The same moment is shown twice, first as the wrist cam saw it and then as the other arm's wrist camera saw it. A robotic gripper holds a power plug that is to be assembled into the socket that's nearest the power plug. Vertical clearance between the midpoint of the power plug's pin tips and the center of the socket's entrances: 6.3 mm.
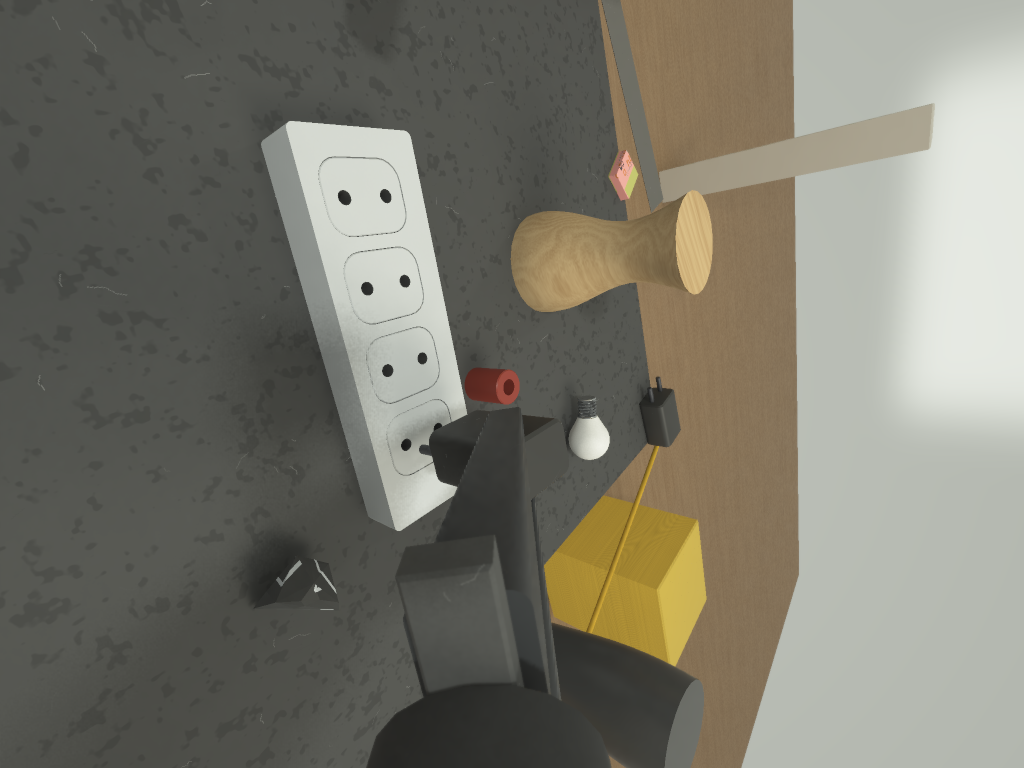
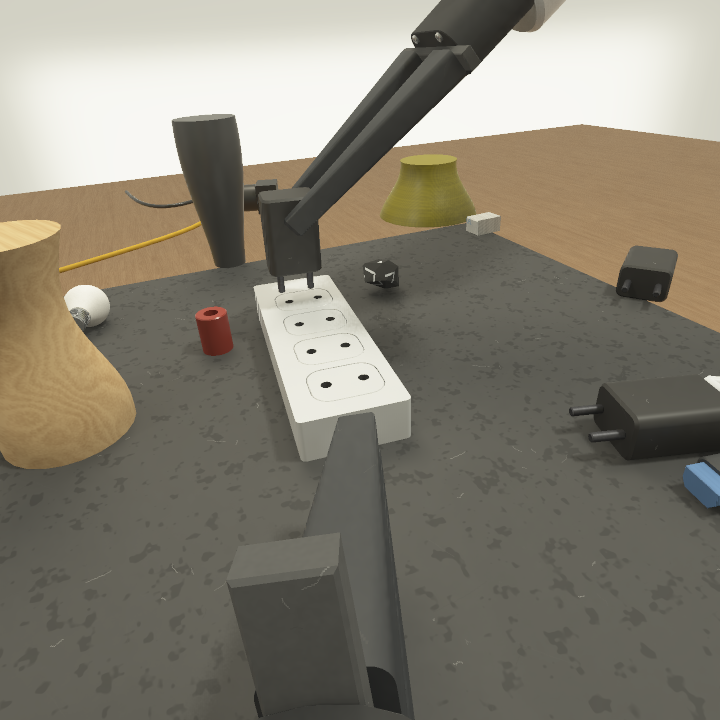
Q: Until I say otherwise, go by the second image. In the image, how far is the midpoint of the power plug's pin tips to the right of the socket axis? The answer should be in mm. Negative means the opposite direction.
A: -4

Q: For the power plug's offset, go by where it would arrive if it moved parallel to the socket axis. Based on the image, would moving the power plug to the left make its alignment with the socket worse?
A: Yes

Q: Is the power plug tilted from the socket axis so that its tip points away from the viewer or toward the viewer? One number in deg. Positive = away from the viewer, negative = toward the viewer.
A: 2

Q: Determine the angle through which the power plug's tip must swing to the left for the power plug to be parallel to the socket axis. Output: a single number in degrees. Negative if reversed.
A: -1

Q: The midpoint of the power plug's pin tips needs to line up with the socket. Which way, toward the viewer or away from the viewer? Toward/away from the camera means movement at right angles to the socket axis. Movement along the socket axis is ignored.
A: toward

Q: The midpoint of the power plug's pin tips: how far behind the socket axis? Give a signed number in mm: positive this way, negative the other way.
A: 2
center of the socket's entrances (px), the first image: x=422, y=436
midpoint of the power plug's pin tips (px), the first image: x=438, y=440
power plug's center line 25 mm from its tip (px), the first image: x=475, y=447
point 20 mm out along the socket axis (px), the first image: x=451, y=443
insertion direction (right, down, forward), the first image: [-0.75, -0.07, 0.66]
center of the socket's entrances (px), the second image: x=303, y=299
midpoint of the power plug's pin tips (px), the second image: x=296, y=289
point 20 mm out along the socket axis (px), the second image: x=300, y=270
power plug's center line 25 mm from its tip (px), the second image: x=292, y=253
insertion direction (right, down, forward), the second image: [0.05, 0.86, 0.51]
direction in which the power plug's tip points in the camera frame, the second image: [0.03, 0.84, 0.54]
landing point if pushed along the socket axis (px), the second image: x=297, y=298
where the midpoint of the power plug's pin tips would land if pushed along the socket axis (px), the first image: x=429, y=438
